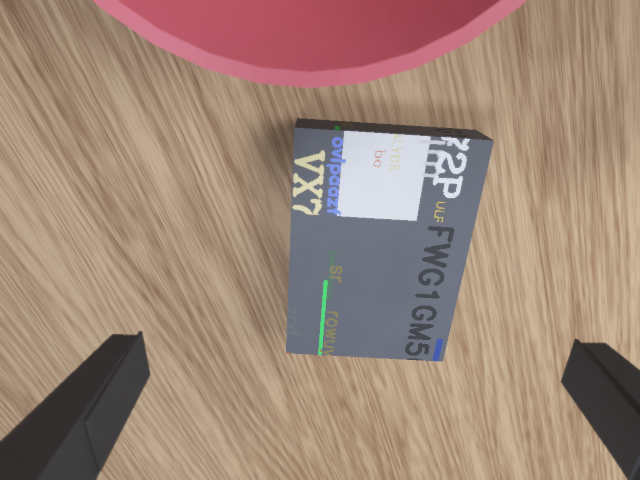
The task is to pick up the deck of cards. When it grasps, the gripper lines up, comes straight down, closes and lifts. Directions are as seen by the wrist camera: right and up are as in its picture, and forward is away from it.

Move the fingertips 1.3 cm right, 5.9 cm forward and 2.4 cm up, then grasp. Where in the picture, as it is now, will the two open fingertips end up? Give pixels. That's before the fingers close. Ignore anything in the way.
(243, 250) and (514, 255)

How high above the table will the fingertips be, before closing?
1.2 cm

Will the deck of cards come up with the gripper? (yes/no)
yes

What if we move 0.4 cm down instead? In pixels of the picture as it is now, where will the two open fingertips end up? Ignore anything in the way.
(146, 368) and (567, 376)

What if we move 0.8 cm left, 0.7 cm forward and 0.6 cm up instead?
(125, 321) and (519, 328)
